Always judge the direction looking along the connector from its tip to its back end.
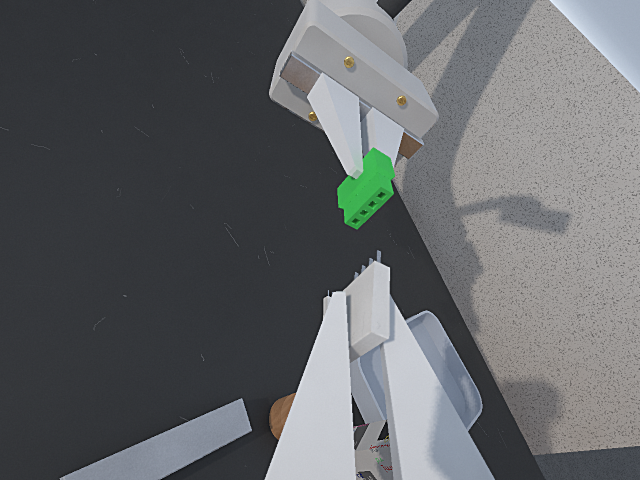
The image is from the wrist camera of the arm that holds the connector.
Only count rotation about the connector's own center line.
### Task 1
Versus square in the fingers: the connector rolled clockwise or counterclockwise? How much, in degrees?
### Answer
Counterclockwise, 28.5°
